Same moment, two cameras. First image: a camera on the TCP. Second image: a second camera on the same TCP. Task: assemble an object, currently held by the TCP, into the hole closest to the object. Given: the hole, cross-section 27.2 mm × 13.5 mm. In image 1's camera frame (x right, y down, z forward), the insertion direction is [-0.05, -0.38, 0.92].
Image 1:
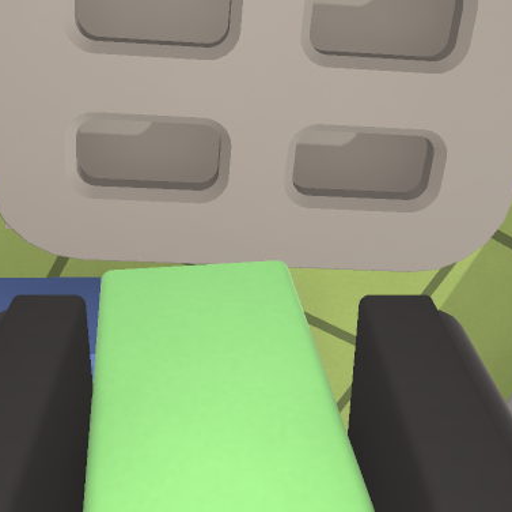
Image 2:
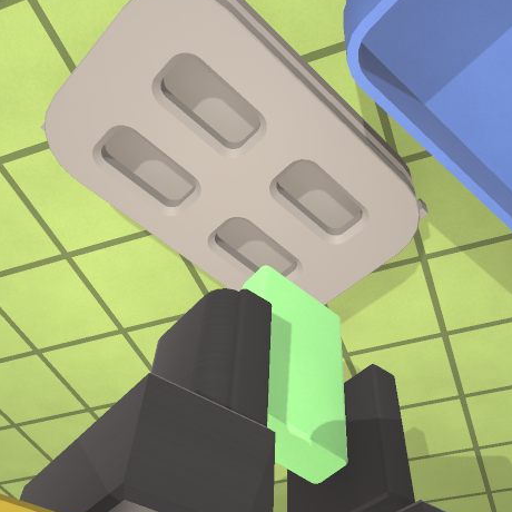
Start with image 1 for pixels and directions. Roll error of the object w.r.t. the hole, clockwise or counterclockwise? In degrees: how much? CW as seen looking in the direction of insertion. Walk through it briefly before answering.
Across its tip, its midline runs from [102, 299] to [286, 288]
Matched to the hole, that would run from [102, 294] to [285, 293]
So it's rolled about 4° counterclockwise
So: 4° counterclockwise
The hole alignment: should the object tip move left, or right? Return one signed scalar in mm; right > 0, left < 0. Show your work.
Tip at [195, 294], hole at [148, 159]
Gap along the axis ≈ 48.1 mm
Pushed straight in, it lands at [192, 157]
Its miss has a component of 43.8 px right
Scale that way ≈ 5.33 px/mm
Offset = 43.8 / 5.33 = 8.2 mm
So: -8.2
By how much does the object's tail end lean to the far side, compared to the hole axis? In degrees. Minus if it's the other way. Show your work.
If it were straight, the object would be seen about 32° from end-on
It's seen about 36° from end-on
Its tail end leans 36 - 32 = 4° to the far side, so its tip points to the near side
So: +4
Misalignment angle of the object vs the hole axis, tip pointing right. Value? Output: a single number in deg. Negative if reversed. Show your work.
Tip at [195, 294]
20 mm back along its center line: [212, 416]
If it were straight, that would be at [199, 406]
The difference has a component of 14.2 px right
At about 10.37 px/mm, that's 14.2 / 10.37 = 1.4 mm
Its tail end leans asin(1.4 / 20) = 4° that way, so its tip points left
So: -4
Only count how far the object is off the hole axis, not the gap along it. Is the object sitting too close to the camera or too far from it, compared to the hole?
Too close
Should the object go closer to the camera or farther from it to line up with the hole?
Farther
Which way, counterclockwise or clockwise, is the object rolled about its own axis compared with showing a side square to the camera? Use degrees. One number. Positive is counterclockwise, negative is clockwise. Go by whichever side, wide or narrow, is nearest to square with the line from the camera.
-6
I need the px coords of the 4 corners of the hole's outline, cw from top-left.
[74, 120], [222, 128], [217, 195], [75, 188]
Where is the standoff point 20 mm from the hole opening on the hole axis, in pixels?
[141, 202]
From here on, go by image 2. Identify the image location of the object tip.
[292, 303]
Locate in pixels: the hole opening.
[320, 203]
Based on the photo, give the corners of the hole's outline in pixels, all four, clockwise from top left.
[270, 189], [303, 160], [368, 218], [334, 243]
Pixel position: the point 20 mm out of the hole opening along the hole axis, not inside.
[320, 245]
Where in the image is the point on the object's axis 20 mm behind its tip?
[288, 366]
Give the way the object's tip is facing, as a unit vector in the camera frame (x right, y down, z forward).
[0.03, -0.53, 0.85]
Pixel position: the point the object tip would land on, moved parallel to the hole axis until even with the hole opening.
[298, 188]
